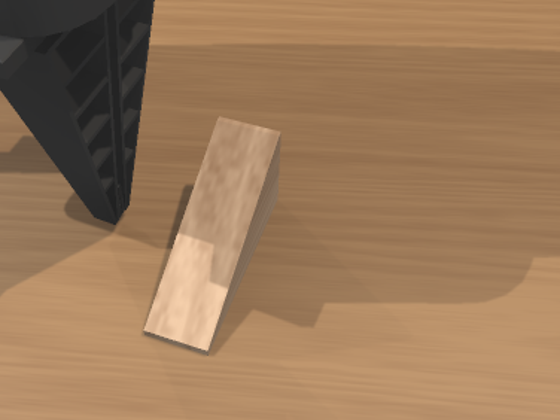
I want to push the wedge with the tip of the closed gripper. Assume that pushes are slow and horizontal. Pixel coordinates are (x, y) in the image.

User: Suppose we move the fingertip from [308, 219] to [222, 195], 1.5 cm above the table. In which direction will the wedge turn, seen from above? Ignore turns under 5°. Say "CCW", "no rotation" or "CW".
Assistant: CCW
